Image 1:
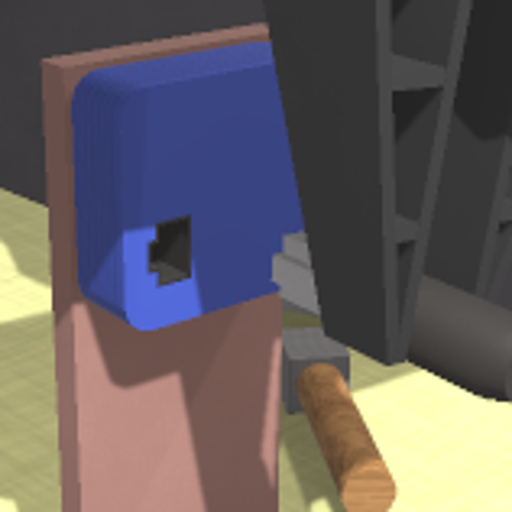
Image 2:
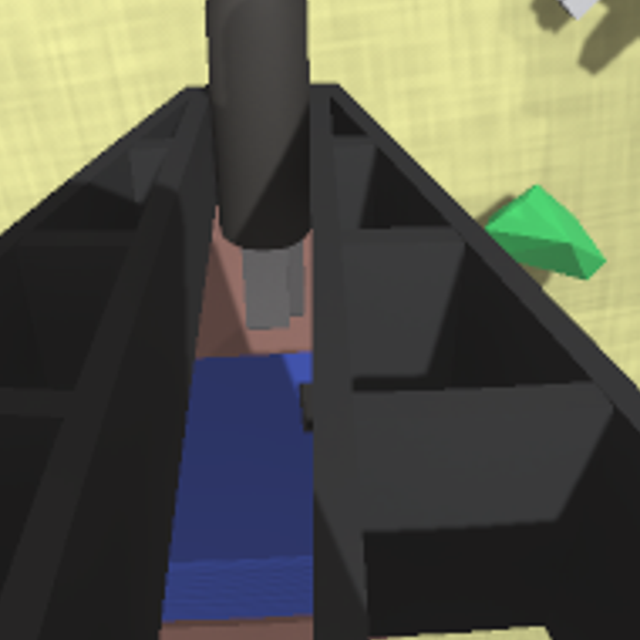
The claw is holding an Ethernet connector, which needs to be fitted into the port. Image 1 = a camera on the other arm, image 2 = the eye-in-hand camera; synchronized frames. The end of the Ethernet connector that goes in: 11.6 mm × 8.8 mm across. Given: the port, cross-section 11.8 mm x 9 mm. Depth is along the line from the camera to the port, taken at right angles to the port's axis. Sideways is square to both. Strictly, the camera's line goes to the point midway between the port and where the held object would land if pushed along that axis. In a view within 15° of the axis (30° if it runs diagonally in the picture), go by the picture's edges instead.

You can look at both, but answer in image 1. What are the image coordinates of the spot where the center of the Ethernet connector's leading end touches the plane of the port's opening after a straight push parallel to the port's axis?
[210, 223]

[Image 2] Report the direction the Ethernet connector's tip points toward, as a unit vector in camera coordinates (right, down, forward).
[0.02, 0.89, 0.46]

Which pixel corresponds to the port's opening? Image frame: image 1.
[174, 251]

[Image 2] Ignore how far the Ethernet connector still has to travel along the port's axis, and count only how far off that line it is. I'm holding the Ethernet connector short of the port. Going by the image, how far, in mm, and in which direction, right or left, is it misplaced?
9 mm, left

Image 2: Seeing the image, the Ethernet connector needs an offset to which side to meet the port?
The right

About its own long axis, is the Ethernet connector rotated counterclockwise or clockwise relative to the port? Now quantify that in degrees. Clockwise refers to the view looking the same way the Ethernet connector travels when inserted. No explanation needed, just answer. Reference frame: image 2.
clockwise, 4.5 deg

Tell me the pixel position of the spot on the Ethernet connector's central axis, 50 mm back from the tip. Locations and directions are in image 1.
[504, 358]

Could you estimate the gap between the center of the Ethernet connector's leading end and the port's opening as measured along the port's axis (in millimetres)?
26 mm

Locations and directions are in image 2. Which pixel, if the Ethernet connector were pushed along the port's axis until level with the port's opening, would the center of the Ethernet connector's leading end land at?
[275, 422]

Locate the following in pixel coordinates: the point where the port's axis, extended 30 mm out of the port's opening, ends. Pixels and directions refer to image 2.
[322, 268]

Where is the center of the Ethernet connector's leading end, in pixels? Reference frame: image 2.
[269, 307]

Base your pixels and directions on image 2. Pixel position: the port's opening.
[323, 405]

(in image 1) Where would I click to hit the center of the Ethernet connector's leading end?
[294, 262]

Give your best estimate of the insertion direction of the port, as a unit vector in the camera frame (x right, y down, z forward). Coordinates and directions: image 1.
[-0.60, -0.28, 0.75]

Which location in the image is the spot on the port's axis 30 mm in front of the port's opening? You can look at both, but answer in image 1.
[272, 300]

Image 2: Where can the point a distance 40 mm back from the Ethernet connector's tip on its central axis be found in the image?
[259, 68]

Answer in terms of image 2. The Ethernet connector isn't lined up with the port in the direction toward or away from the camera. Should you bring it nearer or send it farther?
Farther

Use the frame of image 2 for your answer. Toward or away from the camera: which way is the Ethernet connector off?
Toward the camera

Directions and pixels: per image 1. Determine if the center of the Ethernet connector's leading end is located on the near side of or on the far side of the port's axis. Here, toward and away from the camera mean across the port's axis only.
far side

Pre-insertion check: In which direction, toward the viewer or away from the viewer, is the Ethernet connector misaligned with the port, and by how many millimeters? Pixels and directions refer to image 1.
Away from the viewer, 5 mm
